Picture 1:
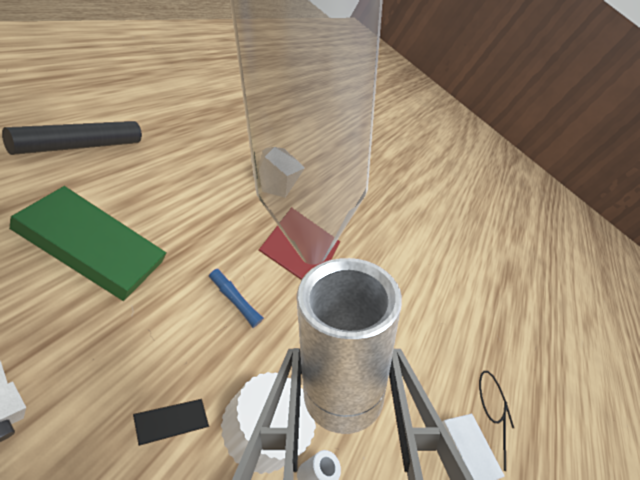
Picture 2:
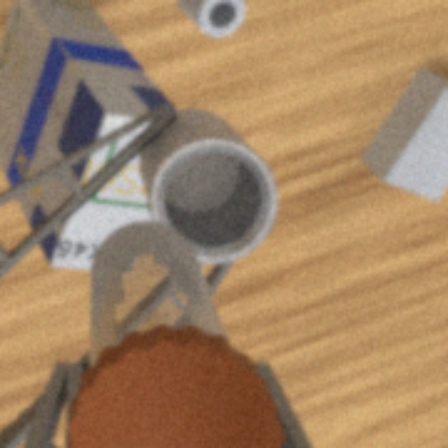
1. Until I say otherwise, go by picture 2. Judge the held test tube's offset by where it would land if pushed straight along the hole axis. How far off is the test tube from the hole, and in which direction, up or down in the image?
3.2 mm down
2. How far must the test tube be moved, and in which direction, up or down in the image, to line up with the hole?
3.2 mm up
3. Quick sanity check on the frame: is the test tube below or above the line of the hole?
Below
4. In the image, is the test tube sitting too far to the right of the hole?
No
